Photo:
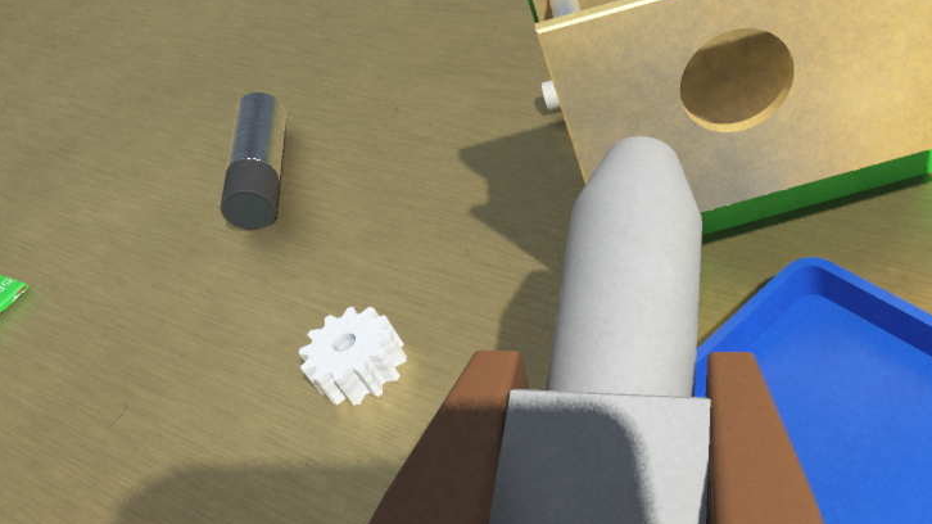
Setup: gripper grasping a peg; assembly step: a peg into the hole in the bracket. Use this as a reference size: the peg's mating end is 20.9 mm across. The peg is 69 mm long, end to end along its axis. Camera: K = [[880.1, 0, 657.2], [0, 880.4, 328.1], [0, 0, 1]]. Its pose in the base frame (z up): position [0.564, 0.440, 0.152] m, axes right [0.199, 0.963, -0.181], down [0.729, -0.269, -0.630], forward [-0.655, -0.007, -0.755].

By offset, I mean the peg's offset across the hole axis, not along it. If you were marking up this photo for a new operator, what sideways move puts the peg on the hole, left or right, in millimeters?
Right, 20.3 mm

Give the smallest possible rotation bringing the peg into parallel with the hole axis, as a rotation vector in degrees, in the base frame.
[0, -8, 16]

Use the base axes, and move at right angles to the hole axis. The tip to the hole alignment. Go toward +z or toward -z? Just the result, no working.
-z

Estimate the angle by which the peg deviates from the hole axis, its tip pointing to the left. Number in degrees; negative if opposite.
-17

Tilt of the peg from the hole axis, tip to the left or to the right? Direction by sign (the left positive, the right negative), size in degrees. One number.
-17

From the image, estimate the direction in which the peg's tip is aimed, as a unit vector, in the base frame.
[-0.95, 0.29, 0.13]

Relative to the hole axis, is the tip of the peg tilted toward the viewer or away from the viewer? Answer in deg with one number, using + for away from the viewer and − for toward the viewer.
-5

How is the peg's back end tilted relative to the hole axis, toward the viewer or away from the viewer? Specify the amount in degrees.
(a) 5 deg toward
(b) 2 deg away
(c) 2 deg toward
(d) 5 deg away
d

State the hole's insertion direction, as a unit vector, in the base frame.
[-1.00, 0.00, 0.00]

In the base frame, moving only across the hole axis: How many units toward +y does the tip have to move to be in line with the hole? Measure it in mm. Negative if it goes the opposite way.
20.9

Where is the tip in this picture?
[642, 162]

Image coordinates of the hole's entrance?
[737, 82]

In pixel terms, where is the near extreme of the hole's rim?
[721, 33]

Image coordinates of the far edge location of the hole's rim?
[751, 127]

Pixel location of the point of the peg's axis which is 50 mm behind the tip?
[616, 436]

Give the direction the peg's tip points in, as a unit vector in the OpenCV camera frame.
[0.06, -0.85, 0.52]

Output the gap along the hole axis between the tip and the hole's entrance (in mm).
18.0 mm

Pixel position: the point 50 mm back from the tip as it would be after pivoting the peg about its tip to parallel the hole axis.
[712, 396]

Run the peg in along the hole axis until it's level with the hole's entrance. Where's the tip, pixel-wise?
[623, 101]

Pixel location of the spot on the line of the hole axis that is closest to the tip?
[764, 141]

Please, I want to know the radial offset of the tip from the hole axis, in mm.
21.1 mm
